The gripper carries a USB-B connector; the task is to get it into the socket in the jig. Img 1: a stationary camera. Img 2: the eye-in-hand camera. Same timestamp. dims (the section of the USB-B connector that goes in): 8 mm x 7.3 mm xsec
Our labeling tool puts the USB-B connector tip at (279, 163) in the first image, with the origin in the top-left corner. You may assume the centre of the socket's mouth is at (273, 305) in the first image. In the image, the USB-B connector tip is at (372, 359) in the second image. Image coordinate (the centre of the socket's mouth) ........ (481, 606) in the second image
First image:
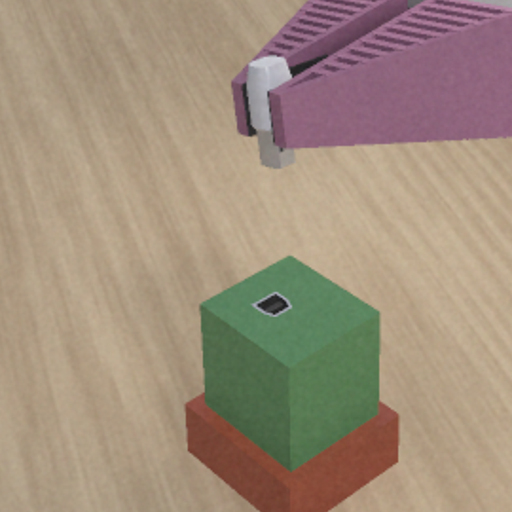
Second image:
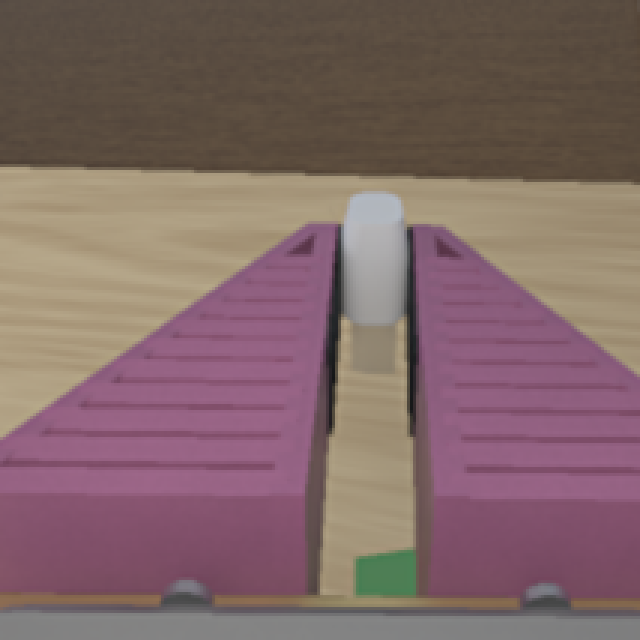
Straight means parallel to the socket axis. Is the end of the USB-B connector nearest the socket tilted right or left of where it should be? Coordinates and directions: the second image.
left
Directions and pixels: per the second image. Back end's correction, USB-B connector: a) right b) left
b
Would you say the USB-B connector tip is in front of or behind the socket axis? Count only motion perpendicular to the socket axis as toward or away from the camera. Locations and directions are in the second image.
behind
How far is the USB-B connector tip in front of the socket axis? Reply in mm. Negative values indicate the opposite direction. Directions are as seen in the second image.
-6.4
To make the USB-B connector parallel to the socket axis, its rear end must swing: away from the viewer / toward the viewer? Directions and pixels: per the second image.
away
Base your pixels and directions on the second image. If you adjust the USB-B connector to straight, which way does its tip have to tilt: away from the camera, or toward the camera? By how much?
Toward the camera, 3 degrees
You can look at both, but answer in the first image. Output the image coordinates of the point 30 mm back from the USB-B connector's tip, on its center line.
(267, 63)
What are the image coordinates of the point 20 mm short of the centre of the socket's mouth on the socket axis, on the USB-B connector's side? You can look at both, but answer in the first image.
(272, 252)
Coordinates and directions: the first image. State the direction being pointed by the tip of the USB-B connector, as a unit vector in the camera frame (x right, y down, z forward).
[0.12, 0.95, 0.28]
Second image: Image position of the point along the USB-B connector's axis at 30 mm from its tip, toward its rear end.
(375, 211)
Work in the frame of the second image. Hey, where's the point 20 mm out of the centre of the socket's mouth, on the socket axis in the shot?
(467, 534)
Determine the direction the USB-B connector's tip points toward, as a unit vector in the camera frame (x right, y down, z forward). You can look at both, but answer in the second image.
[-0.03, 0.88, 0.47]
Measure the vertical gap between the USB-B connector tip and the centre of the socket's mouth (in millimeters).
59.1 mm
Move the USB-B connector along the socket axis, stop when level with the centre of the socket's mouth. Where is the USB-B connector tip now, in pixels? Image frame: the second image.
(426, 591)
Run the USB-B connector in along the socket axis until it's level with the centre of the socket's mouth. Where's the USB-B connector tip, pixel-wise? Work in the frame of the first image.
(283, 328)
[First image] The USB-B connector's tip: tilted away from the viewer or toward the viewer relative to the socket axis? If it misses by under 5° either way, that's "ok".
toward
